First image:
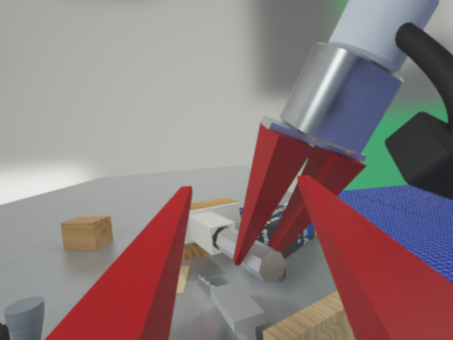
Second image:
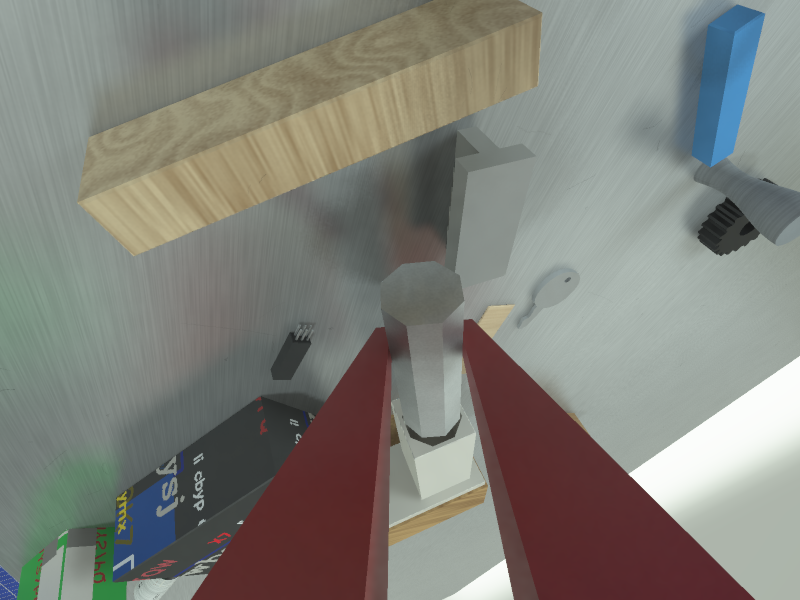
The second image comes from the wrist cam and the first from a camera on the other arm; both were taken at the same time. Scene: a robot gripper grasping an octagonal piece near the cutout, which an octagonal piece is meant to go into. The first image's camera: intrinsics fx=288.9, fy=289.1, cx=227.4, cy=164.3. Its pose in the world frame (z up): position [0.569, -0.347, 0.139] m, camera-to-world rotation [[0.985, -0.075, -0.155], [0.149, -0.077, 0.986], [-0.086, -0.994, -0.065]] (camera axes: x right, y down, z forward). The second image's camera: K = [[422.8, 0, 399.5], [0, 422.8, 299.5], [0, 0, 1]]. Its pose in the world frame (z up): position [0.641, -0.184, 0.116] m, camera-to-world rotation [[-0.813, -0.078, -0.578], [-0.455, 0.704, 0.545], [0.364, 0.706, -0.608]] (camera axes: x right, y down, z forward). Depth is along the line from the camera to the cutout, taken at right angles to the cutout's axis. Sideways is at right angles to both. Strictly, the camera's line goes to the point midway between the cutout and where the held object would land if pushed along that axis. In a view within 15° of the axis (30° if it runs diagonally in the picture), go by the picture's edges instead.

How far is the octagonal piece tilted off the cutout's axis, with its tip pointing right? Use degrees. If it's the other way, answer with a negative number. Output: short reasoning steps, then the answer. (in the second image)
Tip at [431, 410]
50 mm back along its center line: [426, 350]
If it were straight, that would be at [427, 351]
The difference has a component of 1.0 px left
At about 2.79 px/mm, that's 1.0 / 2.79 = 0.4 mm
Its rear end leans asin(0.4 / 50) = 0° that way
=> 0
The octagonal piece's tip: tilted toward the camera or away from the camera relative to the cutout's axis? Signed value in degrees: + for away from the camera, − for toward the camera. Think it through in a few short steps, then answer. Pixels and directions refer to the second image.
If it were straight, the octagonal piece would be seen about 24° from end-on
It's seen about 25° from end-on
Its rear end leans 25 - 24 = 1° away from the camera, so its tip points toward the camera
=> -1
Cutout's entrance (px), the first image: [223, 238]
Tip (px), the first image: [227, 239]
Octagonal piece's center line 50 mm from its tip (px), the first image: [251, 254]
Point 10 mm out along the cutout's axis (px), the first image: [227, 240]
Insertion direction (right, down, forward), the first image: [-0.44, -0.02, 0.90]
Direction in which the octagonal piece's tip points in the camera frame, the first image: [-0.44, -0.03, 0.90]
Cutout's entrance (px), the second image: [431, 416]
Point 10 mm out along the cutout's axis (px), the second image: [431, 407]
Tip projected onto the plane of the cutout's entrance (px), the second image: [431, 418]
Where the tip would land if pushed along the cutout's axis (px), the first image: [223, 237]
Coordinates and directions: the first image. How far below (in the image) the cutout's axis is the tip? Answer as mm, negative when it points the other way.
-0.9
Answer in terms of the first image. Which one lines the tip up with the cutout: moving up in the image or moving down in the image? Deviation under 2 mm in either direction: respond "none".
none
